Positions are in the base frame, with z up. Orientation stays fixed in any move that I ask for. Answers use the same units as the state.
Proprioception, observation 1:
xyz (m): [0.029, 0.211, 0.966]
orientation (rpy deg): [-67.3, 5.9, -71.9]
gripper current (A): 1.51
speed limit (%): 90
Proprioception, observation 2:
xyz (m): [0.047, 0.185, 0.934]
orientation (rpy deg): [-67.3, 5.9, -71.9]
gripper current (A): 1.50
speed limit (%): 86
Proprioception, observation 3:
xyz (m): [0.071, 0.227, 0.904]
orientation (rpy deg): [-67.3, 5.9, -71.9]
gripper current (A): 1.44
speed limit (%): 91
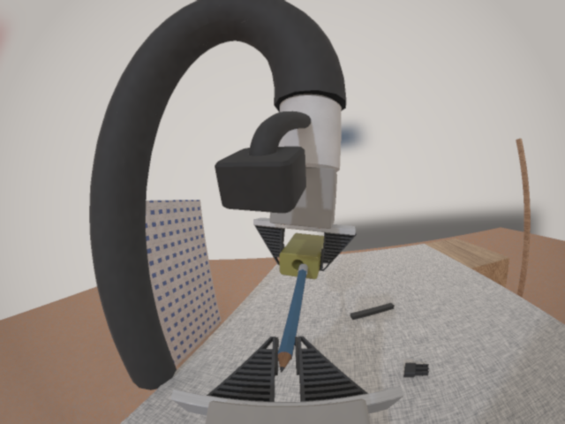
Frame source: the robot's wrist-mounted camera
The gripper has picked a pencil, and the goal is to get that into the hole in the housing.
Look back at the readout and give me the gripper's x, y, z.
[0.071, 0.227, 0.904]
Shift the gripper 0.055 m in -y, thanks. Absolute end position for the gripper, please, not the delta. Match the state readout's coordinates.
[0.071, 0.172, 0.904]
